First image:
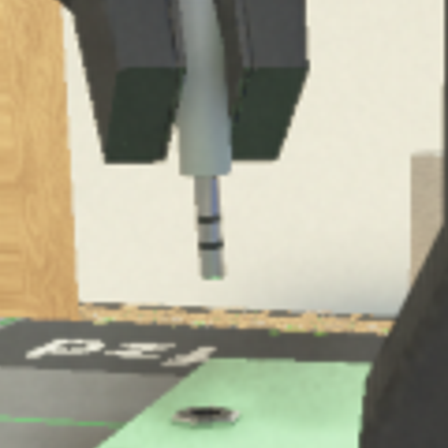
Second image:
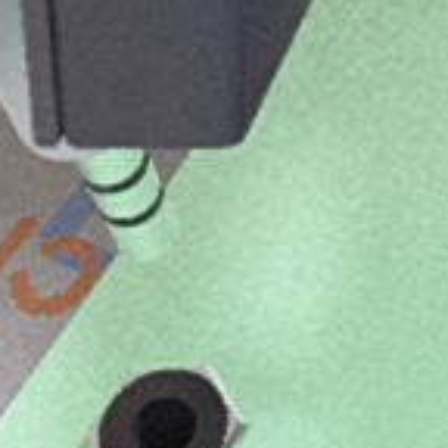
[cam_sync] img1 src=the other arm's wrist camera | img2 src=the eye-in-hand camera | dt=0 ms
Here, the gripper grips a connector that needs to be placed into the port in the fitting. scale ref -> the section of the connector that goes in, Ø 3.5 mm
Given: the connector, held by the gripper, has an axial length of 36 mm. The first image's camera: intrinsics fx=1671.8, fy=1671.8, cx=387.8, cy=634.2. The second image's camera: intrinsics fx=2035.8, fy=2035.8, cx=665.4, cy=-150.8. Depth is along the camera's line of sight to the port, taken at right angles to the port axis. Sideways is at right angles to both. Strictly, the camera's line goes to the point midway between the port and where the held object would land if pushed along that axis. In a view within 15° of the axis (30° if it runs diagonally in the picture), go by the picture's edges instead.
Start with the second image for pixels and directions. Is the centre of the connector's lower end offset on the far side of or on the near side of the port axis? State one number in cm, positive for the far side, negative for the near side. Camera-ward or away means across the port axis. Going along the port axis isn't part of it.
0.16
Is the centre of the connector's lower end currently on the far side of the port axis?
yes
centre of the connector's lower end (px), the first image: (213, 278)
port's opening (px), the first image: (205, 412)
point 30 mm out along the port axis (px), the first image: (198, 190)
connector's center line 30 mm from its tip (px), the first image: (197, 46)
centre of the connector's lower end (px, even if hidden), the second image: (150, 237)
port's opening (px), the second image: (163, 428)
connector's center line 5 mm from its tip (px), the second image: (128, 191)
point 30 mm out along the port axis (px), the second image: (52, 164)
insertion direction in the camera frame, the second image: [0.00, 0.66, 0.75]
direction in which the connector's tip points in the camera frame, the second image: [0.04, 0.64, 0.77]
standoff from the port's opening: 1.79 cm
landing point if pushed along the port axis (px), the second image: (205, 384)
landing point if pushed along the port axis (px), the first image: (216, 407)
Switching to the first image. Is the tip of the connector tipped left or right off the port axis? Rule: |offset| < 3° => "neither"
neither
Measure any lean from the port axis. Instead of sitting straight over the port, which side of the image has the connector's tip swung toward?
Right
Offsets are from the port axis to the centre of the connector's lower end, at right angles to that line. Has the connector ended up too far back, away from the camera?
Yes
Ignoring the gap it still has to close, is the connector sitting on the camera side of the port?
No
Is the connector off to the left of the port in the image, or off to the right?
It's off to the right.
